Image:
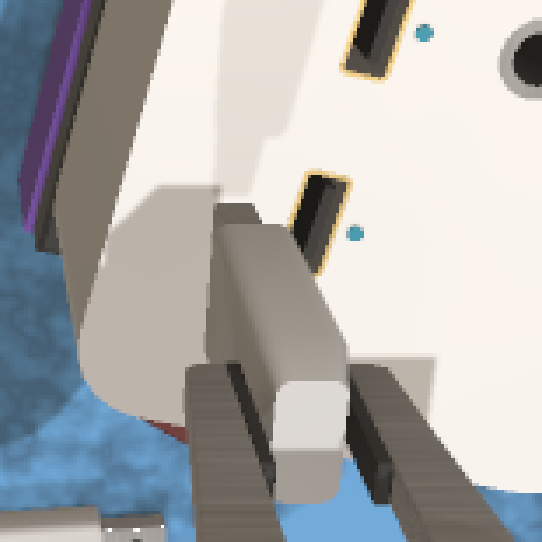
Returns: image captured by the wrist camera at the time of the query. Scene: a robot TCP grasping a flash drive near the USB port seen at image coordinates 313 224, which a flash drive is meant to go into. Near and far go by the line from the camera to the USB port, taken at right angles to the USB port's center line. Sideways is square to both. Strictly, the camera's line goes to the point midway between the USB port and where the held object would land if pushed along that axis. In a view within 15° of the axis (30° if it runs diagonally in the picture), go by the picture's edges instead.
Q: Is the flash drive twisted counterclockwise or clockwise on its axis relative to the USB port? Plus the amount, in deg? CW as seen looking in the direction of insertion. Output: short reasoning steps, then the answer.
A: Across its leading end, its midline runs from (210, 250) to (249, 250)
Matched to the USB port, that would run from (211, 246) to (249, 254)
So it's rolled about 12° counterclockwise
So: Counterclockwise, 12 deg

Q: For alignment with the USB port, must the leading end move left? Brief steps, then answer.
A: Leading end at (230, 250), USB port at (313, 224)
Gap along the axis ≈ 11.1 mm
Pushed straight in, it lands at (216, 215)
Its miss has a component of 84.0 px left
Scale that way ≈ 8.38 px/mm
Offset = 84.0 / 8.38 = 10.0 mm
So: No

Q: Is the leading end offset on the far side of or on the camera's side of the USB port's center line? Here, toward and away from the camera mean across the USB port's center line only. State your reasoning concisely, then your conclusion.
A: Leading end at (230, 250), USB port at (313, 224)
Gap along the axis ≈ 11.1 mm
Pushed straight in, it lands at (216, 215)
Its miss has a component of 49.1 px towards the camera
Scale that way ≈ 7.54 px/mm
Offset = 49.1 / 7.54 = 6.5 mm
So: Camera's side
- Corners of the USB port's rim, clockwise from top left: (309, 173), (348, 181), (317, 274), (278, 266)
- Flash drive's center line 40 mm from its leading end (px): (295, 412)
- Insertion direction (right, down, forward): [0.00, -0.40, 0.92]
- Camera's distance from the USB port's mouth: 21.3 cm
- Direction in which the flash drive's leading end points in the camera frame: [0.00, -0.40, 0.92]
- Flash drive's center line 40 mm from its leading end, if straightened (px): (295, 412)
